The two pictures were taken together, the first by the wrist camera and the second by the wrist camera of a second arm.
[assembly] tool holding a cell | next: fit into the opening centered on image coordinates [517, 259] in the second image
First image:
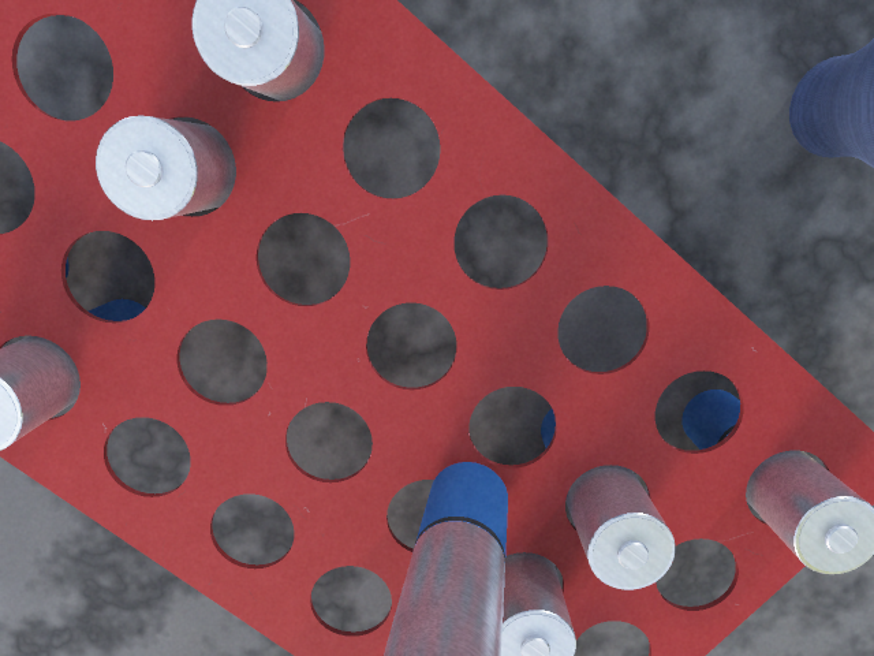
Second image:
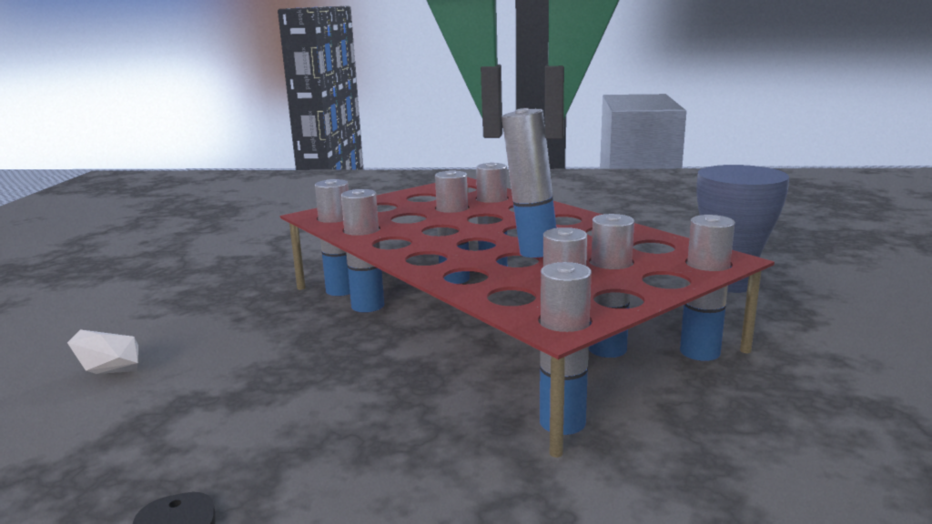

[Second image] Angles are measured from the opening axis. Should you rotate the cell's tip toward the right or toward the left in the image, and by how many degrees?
Toward the left, 7°
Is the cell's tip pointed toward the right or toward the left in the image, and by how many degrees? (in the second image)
Toward the right, 7°
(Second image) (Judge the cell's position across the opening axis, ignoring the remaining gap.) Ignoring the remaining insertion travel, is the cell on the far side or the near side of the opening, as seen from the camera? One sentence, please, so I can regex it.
It is on the far side.
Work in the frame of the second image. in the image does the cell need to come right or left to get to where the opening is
left
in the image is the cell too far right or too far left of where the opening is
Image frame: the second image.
too far right
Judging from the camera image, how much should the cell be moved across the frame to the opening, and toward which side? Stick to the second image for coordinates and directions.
10.2 mm toward the left
